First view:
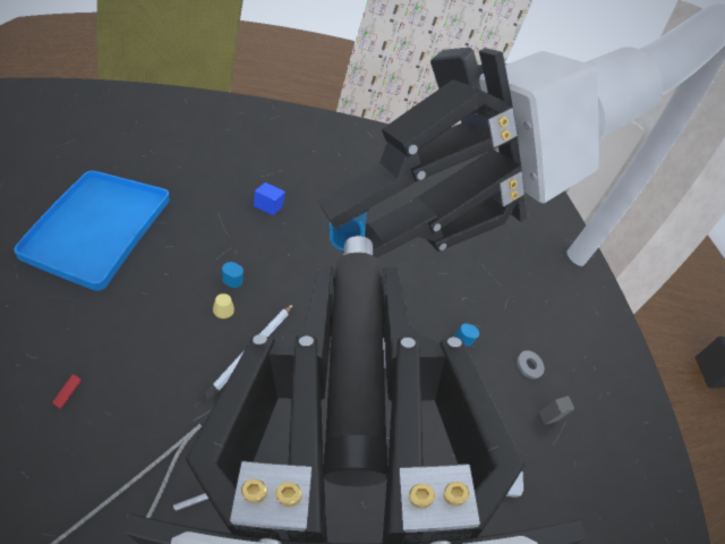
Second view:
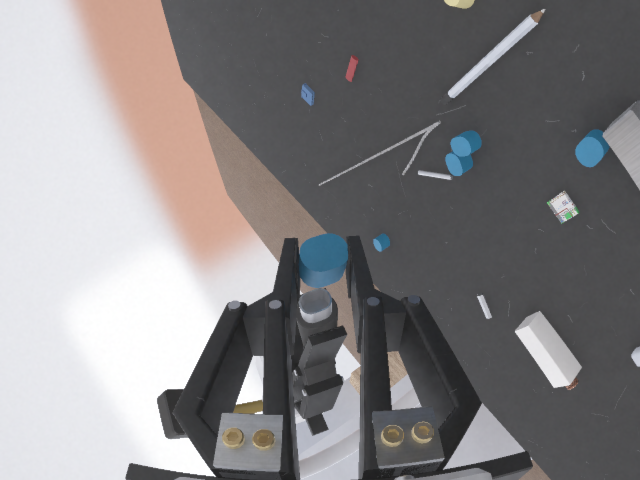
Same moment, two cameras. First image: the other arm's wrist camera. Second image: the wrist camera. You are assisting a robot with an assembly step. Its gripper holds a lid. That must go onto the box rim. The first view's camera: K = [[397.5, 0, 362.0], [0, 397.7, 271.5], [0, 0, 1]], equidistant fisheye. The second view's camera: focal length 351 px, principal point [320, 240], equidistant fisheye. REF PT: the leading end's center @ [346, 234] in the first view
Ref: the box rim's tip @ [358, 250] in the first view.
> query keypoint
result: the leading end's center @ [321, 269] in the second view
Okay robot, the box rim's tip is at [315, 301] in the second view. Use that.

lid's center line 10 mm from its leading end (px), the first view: [348, 223]
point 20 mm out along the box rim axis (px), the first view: [358, 223]
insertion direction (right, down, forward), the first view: [0.00, 0.73, -0.69]
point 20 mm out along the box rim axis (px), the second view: [313, 283]
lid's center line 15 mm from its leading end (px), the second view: [324, 254]
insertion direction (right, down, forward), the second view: [0.03, 0.56, 0.83]
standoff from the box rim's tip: 19 mm
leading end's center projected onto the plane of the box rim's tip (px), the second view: [322, 286]
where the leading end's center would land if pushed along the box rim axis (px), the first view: [345, 260]
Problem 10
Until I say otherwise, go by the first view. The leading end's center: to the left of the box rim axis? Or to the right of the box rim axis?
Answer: left
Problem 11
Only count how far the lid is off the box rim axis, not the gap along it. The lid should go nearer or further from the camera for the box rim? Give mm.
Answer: Nearer, 7 mm.
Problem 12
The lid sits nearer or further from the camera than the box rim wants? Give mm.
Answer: Further, 7 mm.
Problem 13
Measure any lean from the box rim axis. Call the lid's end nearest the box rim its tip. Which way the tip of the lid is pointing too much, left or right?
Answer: It points too much to the left.
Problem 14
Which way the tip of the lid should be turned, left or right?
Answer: It should be turned to the right.
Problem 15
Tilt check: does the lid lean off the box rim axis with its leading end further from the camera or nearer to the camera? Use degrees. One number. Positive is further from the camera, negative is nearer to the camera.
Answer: -5
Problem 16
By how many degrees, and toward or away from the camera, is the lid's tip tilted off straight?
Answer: 5 degrees, toward the camera.
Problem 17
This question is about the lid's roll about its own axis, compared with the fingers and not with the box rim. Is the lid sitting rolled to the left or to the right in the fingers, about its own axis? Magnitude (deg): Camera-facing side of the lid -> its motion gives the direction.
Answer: right, 21 degrees
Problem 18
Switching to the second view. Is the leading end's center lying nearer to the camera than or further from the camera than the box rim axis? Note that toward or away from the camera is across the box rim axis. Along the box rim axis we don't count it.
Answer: further
